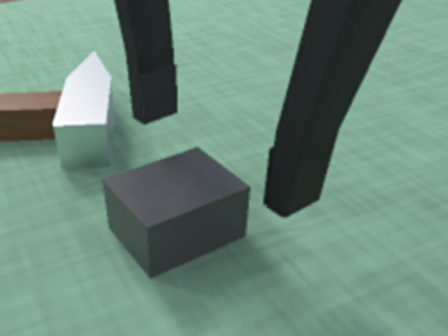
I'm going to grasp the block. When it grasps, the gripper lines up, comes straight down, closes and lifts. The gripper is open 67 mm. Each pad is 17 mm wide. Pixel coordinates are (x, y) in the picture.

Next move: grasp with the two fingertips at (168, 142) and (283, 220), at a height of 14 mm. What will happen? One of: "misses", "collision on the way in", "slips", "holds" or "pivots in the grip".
holds
